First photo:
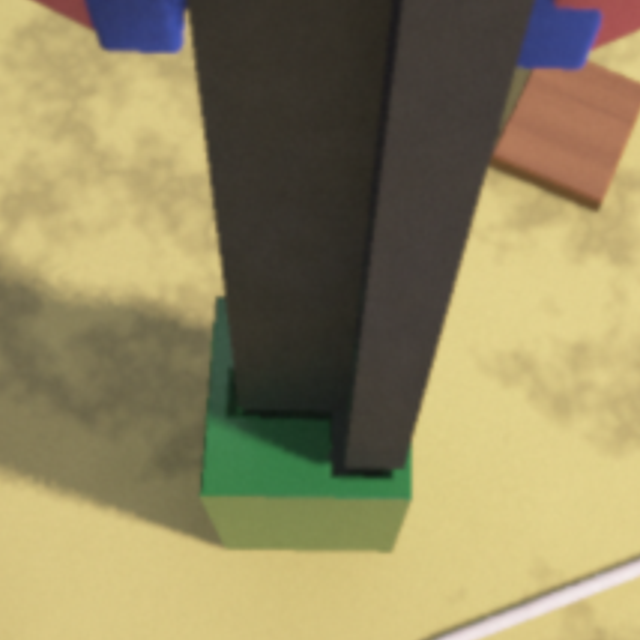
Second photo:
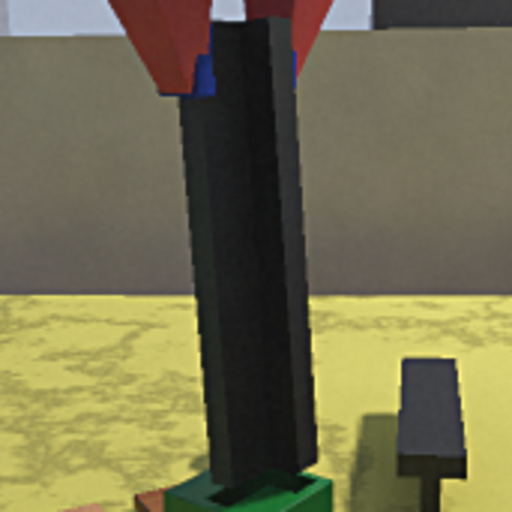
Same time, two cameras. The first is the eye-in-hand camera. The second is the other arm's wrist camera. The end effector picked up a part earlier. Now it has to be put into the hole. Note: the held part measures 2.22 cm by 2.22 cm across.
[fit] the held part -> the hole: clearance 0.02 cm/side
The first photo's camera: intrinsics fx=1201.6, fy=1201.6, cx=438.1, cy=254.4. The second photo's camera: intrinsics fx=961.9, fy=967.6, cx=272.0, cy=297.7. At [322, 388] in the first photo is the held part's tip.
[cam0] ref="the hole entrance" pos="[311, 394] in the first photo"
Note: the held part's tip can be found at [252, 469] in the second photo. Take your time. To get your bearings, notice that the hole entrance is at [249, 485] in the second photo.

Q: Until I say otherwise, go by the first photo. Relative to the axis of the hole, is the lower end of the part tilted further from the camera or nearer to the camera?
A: Nearer
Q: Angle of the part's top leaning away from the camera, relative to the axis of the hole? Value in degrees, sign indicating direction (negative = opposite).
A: 4
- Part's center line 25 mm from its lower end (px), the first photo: [327, 314]
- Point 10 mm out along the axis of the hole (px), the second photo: [248, 444]
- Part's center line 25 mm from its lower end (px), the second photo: [244, 365]
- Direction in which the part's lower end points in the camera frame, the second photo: [0.07, 0.98, 0.19]
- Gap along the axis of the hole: 3 mm
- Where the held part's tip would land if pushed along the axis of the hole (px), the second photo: [253, 482]
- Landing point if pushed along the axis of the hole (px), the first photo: [322, 394]
